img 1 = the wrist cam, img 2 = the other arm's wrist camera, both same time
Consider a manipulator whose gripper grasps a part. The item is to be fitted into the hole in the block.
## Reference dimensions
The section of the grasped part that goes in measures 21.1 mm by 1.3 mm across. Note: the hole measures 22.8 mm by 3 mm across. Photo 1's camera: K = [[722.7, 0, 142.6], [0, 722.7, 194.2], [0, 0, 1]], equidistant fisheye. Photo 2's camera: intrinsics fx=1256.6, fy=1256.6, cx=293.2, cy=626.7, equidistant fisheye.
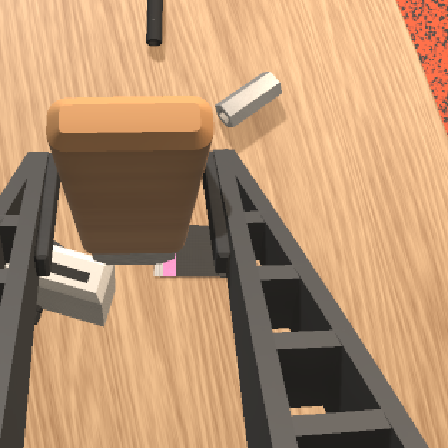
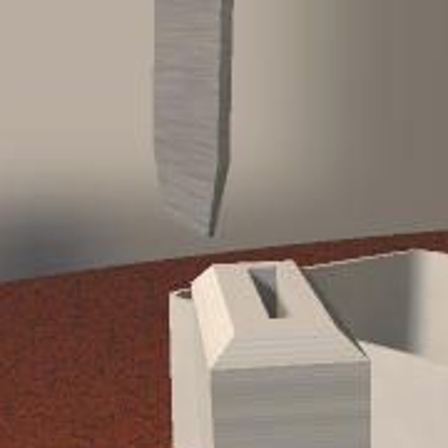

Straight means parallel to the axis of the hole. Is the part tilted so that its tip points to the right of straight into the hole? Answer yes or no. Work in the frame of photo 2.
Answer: no

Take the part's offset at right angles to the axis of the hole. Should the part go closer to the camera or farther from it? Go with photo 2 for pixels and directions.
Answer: Closer

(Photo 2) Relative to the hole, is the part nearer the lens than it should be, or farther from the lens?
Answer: Farther

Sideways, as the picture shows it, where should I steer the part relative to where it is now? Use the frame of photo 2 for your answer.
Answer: Further right

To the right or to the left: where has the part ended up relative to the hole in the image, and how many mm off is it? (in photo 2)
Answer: To the left, 8 mm

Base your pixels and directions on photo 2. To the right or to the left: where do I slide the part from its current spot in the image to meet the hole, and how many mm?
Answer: To the right, 8 mm
